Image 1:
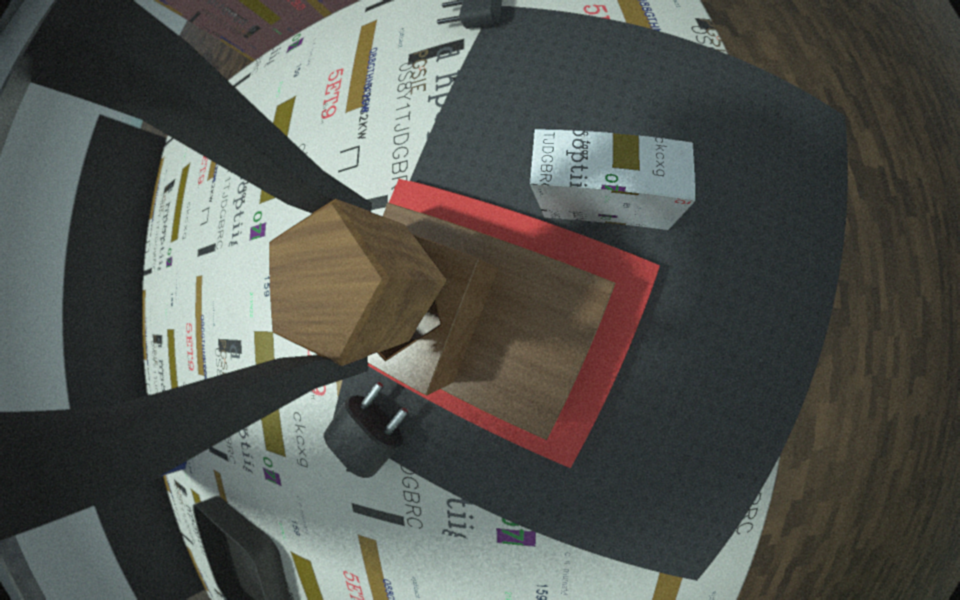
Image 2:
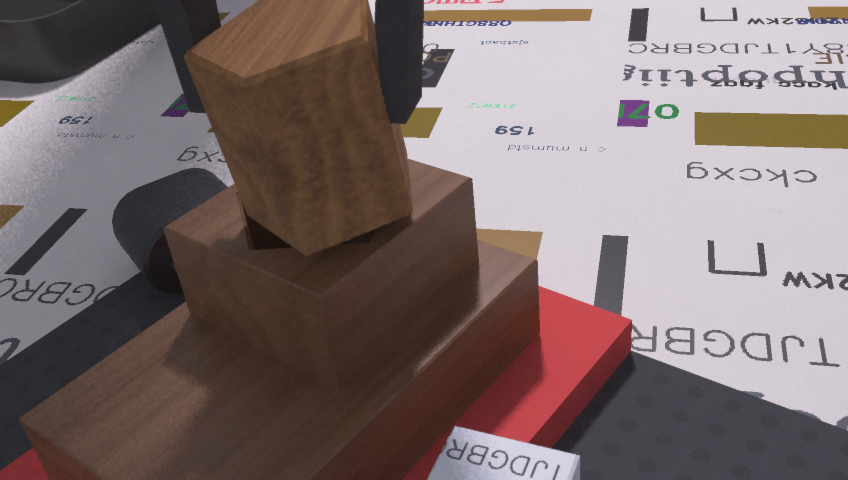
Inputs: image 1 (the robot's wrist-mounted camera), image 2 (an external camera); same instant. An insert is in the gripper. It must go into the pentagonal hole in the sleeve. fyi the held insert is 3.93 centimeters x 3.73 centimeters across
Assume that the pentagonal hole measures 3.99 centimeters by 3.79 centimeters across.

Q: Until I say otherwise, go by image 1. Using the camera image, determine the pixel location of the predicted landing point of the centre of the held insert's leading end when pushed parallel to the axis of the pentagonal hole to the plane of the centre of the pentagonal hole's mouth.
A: (394, 283)
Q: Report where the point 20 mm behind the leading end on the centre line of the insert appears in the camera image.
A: (360, 283)
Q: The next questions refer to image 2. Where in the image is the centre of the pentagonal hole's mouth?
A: (319, 201)
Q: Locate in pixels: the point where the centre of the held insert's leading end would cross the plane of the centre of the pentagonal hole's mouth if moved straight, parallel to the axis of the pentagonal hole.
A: (339, 208)
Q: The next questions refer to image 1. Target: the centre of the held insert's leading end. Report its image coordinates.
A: (391, 283)
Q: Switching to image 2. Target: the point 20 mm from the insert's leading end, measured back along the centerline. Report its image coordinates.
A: (313, 123)
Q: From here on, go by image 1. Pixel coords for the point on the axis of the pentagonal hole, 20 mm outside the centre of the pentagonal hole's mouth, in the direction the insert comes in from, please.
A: (354, 297)
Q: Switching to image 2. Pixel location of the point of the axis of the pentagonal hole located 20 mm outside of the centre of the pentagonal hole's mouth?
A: (304, 123)
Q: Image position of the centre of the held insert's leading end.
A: (338, 200)
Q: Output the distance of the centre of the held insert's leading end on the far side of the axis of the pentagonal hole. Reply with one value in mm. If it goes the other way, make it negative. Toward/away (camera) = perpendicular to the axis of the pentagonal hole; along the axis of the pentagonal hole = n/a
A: -4.5
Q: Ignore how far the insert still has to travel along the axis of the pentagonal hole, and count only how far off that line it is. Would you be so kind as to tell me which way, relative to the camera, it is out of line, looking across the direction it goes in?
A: Toward the camera
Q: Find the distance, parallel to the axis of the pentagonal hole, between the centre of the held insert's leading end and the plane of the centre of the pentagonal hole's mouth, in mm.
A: 2.2 mm
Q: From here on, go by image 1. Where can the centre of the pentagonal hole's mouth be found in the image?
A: (388, 300)
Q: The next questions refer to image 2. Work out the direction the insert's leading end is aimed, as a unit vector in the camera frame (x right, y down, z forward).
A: [0.20, 0.77, 0.60]
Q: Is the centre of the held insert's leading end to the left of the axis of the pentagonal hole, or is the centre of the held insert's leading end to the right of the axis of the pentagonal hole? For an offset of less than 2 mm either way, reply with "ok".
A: right
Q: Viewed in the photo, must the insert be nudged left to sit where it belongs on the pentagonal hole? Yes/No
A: Yes
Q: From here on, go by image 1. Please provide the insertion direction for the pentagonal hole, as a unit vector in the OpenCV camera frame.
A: [0.29, 0.04, 0.95]
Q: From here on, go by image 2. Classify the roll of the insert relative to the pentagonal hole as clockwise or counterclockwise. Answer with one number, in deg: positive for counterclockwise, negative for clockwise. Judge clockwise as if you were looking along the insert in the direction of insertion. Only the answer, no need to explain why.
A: 23
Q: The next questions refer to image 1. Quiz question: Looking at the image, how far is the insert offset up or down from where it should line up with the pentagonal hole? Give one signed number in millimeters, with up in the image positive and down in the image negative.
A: +6.0 mm
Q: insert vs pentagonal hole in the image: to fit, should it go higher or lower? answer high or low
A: low
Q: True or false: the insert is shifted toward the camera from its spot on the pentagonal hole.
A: True
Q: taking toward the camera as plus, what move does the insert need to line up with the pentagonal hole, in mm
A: -1.5 mm
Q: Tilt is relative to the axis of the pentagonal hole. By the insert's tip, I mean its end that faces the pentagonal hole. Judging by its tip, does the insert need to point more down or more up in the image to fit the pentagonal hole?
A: down
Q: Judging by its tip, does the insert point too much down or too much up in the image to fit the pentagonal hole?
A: up
